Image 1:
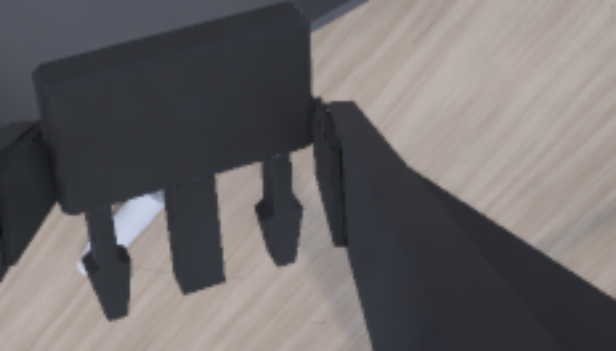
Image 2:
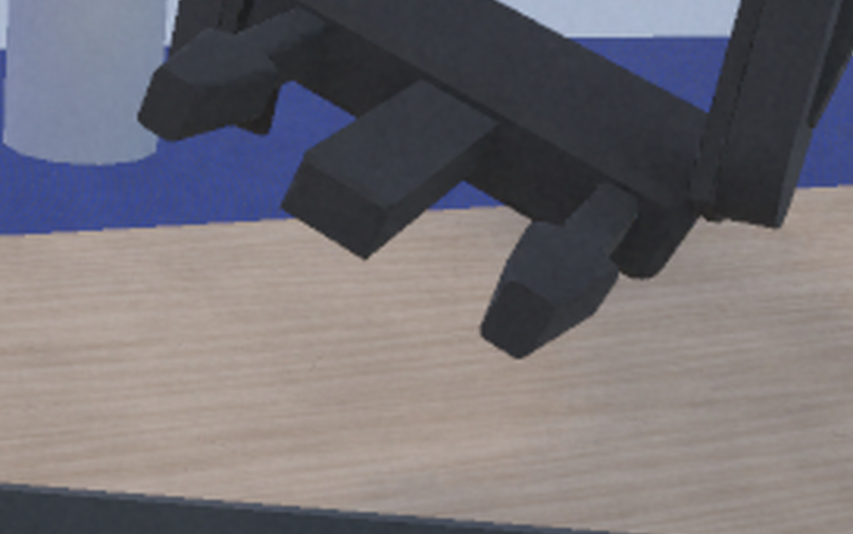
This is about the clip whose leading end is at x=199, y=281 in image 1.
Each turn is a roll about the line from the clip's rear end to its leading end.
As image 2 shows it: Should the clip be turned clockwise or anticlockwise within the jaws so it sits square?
anticlockwise
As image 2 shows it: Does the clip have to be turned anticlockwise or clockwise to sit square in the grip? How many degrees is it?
anticlockwise, 20°
